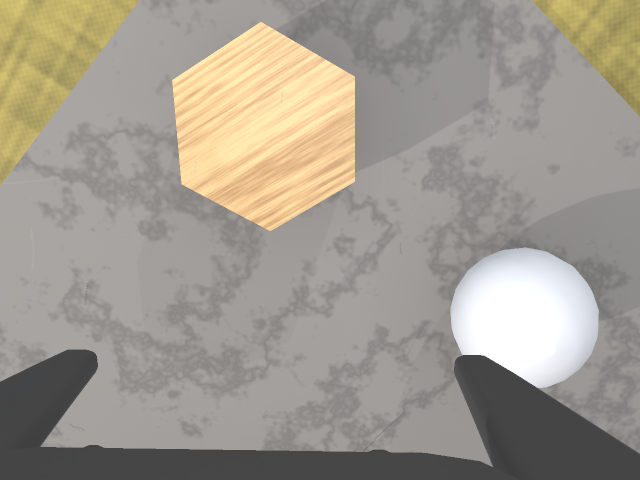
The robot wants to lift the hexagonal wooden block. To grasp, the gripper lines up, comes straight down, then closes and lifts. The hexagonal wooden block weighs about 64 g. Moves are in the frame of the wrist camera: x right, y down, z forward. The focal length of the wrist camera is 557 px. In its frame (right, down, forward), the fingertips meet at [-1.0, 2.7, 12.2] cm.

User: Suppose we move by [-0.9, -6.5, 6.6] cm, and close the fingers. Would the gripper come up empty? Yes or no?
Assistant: No

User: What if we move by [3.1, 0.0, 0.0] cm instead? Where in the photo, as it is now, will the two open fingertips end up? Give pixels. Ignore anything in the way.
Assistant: [241, 361] and [598, 366]

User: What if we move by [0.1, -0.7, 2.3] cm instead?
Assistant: [138, 314] and [437, 318]

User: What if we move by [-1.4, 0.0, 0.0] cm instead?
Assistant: [34, 361] and [391, 366]

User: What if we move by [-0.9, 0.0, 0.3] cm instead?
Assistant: [61, 358] and [410, 363]

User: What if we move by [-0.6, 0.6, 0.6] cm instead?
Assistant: [83, 381] and [422, 386]
